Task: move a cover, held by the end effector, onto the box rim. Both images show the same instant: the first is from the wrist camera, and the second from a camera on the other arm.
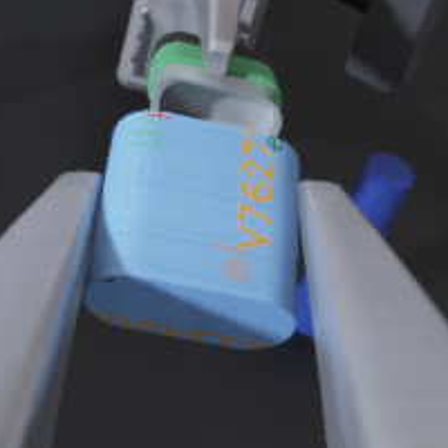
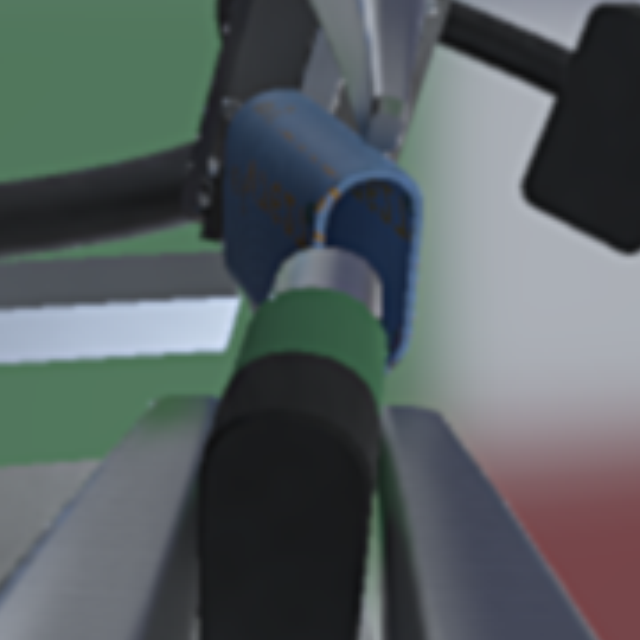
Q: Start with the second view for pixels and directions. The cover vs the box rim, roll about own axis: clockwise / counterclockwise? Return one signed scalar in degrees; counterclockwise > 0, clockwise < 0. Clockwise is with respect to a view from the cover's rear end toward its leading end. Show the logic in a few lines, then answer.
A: Across its leading end, its midline runs from (310, 290) to (418, 275)
Matched to the box rim, that would run from (310, 290) to (418, 275)
So it's rolled about 0°
Final answer: 0
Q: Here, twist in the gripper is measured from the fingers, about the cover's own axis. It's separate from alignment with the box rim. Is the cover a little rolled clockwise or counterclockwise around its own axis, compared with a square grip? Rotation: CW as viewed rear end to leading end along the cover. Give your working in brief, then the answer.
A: Across its leading end, its midline runs from (310, 290) to (418, 275)
Square in the fingers, that would run from (312, 278) to (416, 286)
So it's rolled about 13° clockwise
Final answer: clockwise
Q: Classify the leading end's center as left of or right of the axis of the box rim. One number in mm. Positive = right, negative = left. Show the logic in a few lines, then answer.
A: Leading end at (365, 282), box rim at (323, 368)
Gap along the axis ≈ 32.5 mm
Pushed straight on, it lands at (346, 398)
Its miss has a component of 28.4 px right
Scale that way ≈ 9.16 px/mm
Offset = 28.4 / 9.16 = 3.1 mm
Final answer: 3.1
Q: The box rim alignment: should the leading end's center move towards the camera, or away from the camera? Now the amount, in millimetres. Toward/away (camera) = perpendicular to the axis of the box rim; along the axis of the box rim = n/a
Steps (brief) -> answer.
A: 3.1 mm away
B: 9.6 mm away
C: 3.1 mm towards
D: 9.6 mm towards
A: The second view: leading end at (365, 282), box rim at (323, 368)
The first view: leading end at (206, 151), box rim at (216, 113)
Let g be the gap along the axis, d the offset away from the second view's camera, and s the offset to the right in the second view
s ≈ 3.1 mm
In the second view it looks 12.2 mm out along the axis: 0.46 g - 0.89 d + 0.02 s = 12.2
In the first view it looks -2.3 mm across the axis (right is positive): -0.97 d + 0.24 s = -2.3
Solving: g = 32.5 mm, d = 3.1 mm
Final answer: C
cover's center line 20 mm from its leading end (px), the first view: (196, 247)
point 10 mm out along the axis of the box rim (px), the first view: (217, 128)
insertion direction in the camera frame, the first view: [-0.01, -0.43, 0.90]
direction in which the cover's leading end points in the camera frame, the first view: [0.08, -0.81, 0.58]
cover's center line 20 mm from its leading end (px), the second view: (305, 224)
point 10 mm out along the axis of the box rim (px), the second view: (331, 329)
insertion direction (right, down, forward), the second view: [-0.10, 0.49, -0.87]
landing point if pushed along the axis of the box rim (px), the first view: (203, 97)
